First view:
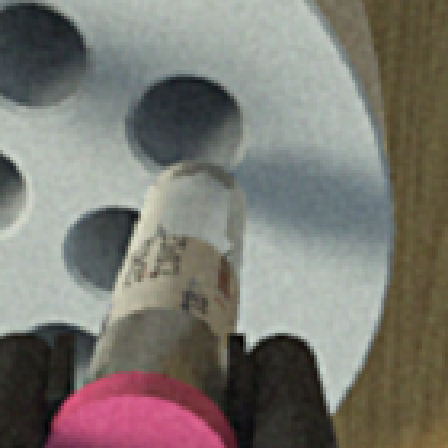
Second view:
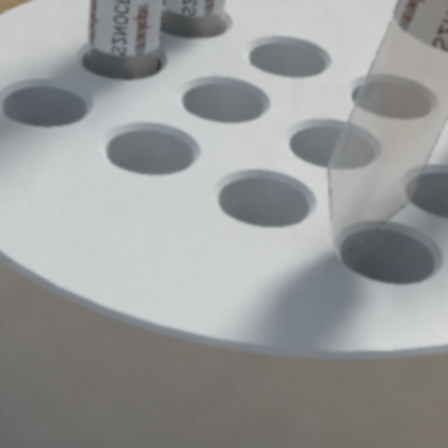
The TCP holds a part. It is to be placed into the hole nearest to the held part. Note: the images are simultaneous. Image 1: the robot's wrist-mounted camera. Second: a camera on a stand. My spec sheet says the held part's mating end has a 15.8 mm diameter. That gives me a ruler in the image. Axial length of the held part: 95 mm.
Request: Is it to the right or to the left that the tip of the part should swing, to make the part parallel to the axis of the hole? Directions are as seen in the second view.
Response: Right
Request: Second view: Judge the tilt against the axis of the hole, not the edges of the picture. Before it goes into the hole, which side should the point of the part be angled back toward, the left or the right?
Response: It should be angled back toward the right.
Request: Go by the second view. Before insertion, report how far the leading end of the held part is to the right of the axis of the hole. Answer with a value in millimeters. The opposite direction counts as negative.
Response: -8.7
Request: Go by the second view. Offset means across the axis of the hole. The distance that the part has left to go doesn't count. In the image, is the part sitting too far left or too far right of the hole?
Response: Left
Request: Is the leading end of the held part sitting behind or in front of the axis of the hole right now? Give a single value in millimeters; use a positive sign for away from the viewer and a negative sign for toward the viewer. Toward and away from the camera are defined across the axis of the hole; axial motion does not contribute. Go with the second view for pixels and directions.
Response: -2.9
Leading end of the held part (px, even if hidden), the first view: (202, 182)
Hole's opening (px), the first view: (187, 129)
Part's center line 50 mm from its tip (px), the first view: (176, 301)
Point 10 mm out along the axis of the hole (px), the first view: (182, 159)
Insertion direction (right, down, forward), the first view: [0.09, -0.54, 0.83]
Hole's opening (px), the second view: (388, 251)
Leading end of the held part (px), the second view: (341, 244)
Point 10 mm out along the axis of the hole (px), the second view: (397, 206)
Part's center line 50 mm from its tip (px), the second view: (444, 13)
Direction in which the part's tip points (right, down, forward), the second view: [-0.31, 0.82, 0.49]
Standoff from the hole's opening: 1.6 mm
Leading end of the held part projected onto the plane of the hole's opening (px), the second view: (340, 251)
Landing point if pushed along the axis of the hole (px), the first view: (203, 177)
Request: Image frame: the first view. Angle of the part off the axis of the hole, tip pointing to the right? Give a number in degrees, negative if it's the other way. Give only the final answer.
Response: 2
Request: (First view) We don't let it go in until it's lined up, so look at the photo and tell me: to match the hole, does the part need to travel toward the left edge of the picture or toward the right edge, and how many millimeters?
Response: Toward the left edge, 3.6 mm
